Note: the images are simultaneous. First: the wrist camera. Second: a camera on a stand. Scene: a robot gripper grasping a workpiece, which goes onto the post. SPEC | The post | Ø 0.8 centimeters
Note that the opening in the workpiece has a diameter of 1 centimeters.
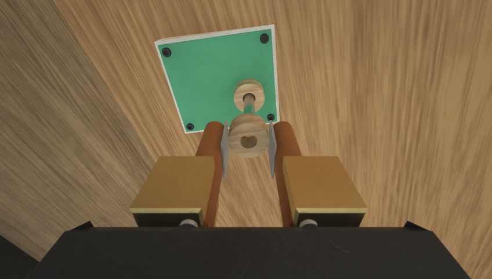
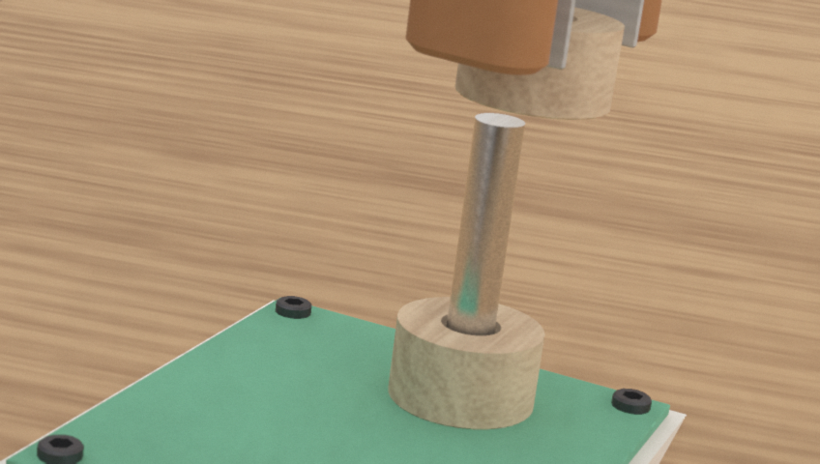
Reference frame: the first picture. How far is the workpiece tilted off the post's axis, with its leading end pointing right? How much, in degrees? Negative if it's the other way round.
-1
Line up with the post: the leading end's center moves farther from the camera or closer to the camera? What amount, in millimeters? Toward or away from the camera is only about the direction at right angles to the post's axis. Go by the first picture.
Closer, 5.3 mm
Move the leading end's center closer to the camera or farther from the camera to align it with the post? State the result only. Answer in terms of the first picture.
Closer
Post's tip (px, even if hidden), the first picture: (249, 119)
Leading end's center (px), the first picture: (248, 130)
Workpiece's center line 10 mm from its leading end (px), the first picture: (248, 138)
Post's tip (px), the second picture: (500, 120)
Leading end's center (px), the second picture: (532, 99)
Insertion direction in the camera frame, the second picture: [-0.12, 0.94, 0.31]
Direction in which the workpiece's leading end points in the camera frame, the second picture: [-0.13, 0.95, 0.29]
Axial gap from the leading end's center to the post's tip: 4.7 mm
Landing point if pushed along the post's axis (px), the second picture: (527, 128)
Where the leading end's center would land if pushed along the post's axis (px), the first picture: (248, 126)
